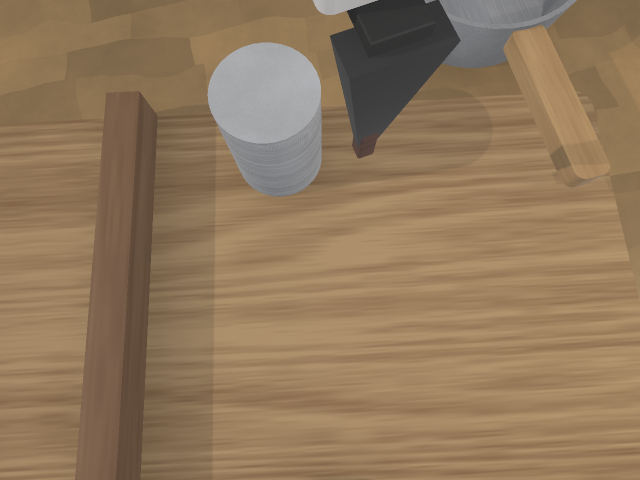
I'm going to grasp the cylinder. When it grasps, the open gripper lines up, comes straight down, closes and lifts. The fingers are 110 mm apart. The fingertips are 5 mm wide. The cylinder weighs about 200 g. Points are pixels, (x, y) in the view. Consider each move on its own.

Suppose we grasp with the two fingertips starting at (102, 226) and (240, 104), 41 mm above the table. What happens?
A finger hits the cylinder on the way in.

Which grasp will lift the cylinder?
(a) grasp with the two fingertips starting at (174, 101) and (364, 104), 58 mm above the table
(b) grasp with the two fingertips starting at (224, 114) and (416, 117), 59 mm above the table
(a)

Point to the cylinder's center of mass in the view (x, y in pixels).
(273, 129)

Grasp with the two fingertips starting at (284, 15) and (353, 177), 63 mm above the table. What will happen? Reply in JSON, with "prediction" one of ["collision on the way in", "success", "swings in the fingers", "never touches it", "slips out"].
{"prediction": "slips out"}

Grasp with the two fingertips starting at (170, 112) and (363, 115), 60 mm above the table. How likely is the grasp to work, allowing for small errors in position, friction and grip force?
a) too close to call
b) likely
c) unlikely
b

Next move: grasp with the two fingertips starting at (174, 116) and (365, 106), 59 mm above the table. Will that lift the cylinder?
Yes.

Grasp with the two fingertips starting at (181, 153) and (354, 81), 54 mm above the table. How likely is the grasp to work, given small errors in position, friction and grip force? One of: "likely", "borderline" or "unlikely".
likely

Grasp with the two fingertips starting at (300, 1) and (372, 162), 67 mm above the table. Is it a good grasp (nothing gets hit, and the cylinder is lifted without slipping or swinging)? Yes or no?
No

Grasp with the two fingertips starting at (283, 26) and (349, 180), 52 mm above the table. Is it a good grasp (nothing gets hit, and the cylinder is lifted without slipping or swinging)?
No
